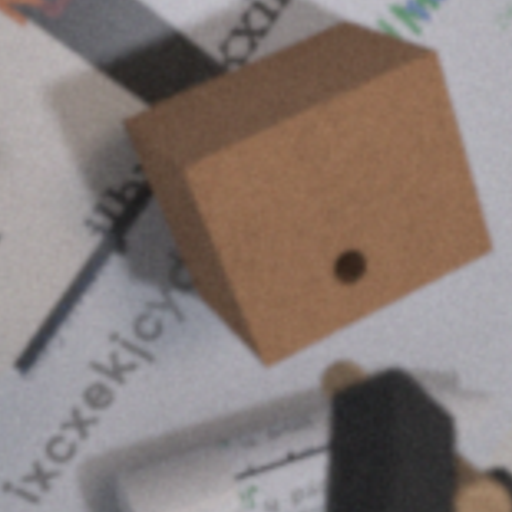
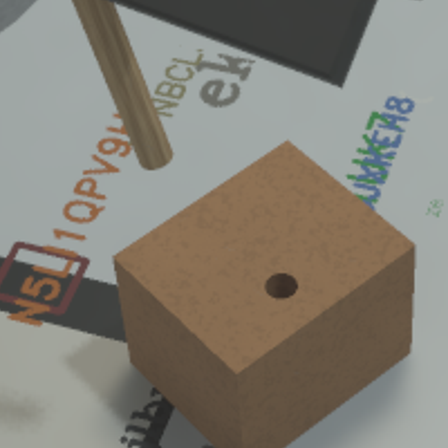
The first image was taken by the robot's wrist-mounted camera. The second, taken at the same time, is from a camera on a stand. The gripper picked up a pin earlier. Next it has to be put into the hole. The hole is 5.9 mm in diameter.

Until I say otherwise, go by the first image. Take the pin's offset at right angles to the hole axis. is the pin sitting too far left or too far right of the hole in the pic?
too far left
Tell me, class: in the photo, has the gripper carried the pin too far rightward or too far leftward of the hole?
It has carried it too far leftward.
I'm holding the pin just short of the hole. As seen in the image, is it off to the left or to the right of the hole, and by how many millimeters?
To the left, 19.5 mm
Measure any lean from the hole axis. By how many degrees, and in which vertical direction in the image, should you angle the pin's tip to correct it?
10° up
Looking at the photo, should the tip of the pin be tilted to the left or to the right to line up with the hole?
To the left.
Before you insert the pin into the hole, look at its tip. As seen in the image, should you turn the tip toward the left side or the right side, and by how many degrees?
The left side, 9 degrees
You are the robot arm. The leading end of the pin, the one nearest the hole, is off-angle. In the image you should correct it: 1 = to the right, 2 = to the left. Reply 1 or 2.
2
